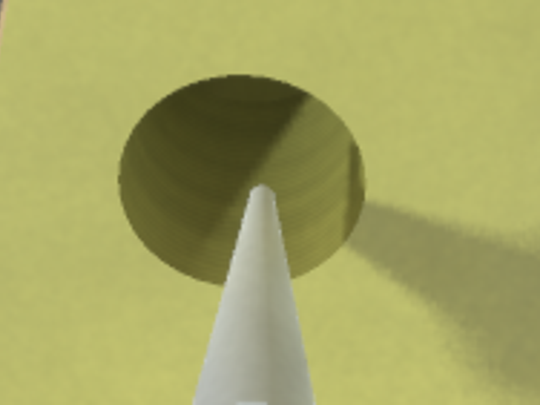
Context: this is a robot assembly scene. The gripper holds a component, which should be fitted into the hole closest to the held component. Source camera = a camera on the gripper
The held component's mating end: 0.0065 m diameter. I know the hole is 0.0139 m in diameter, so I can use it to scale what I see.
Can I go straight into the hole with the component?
Yes. It's lined up and straight, so push it straight in.
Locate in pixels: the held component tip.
x=261, y=195
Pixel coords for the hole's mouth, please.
x=241, y=183
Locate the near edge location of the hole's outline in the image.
x=247, y=75
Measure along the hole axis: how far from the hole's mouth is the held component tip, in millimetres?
2 mm
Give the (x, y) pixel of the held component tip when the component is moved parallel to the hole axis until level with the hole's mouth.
x=262, y=176
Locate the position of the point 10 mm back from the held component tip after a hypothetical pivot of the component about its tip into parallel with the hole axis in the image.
x=256, y=315
